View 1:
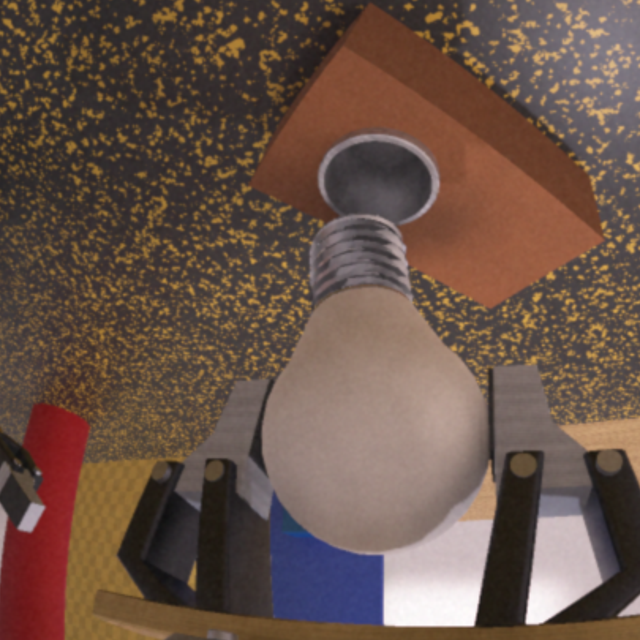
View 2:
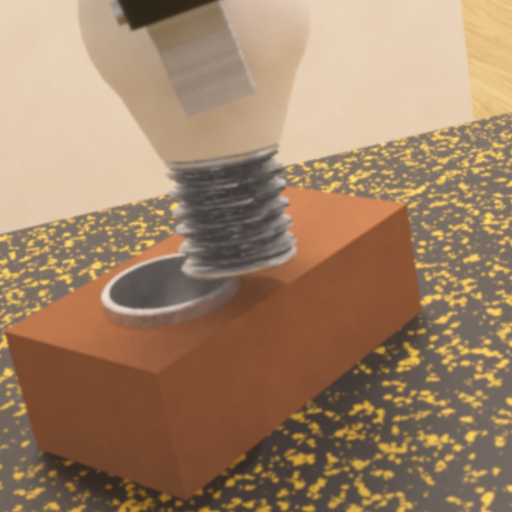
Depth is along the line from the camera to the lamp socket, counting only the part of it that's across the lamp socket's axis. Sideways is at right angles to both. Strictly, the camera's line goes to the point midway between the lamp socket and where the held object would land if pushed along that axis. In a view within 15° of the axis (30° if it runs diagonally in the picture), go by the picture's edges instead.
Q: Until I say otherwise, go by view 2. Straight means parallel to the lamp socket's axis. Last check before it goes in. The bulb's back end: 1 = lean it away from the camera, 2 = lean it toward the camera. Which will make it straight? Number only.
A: 2
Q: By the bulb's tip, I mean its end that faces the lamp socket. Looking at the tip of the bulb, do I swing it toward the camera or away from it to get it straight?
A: Away
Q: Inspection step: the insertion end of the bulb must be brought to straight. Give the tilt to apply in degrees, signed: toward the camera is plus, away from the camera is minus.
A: -11°
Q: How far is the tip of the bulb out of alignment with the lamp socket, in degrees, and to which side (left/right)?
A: 2 degrees, left
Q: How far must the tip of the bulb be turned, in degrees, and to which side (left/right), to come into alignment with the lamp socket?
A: 2 degrees, right
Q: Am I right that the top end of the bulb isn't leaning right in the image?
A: No
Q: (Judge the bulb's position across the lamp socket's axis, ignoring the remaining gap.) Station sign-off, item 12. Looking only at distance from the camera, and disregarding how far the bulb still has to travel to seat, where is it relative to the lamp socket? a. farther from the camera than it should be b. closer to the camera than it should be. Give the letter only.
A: b
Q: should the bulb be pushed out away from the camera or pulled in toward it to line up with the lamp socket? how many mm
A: pushed out away from the camera, 9 mm
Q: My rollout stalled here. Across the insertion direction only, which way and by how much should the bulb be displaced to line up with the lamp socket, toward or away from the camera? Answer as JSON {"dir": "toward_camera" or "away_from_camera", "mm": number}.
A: {"dir": "away_from_camera", "mm": 9}
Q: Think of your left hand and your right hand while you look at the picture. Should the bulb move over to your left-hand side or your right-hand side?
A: It should move over to the left-hand side.
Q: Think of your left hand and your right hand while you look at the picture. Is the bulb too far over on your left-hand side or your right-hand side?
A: It's too far over on the right-hand side.
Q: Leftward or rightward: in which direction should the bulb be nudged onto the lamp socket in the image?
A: Leftward
